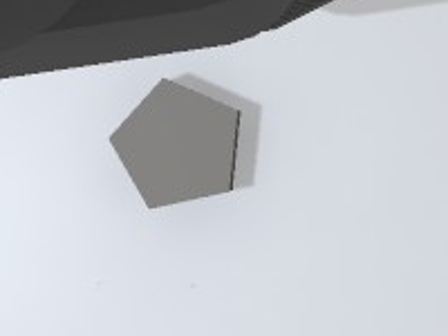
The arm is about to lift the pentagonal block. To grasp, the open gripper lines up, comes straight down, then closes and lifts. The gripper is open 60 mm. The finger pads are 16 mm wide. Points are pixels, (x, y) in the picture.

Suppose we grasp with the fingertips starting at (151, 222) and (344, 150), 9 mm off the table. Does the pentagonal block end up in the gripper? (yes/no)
no
